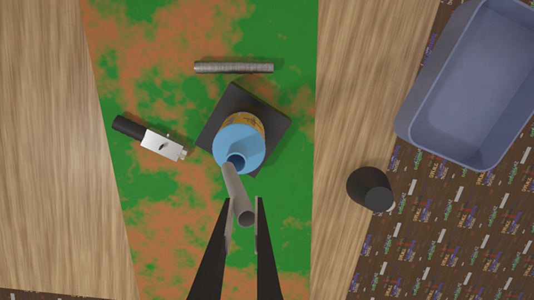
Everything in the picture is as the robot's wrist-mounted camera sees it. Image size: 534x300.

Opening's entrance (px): (235, 163)
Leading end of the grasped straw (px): (227, 168)
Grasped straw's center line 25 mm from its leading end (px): (232, 181)
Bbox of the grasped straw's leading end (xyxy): [221, 161, 234, 174]
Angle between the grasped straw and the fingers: 16°
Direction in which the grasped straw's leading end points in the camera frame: [-0.26, -0.28, 0.92]
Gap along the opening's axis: 17.1 mm
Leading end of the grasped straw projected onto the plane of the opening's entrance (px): (230, 160)
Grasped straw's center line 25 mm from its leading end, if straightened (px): (223, 182)
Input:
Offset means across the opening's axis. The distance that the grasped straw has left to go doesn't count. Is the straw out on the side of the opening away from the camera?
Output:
No
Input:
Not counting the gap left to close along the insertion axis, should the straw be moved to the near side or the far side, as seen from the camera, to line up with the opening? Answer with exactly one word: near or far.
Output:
far
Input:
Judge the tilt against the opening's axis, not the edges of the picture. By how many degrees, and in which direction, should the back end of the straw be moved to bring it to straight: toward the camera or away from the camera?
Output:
5°, away from the camera
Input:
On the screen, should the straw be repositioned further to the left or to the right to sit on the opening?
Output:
It should be repositioned further to the right.
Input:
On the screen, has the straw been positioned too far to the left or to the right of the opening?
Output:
It has been positioned too far to the left.
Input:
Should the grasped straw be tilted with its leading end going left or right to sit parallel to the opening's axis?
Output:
Right
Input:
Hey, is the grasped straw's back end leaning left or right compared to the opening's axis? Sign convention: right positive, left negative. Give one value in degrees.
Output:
13
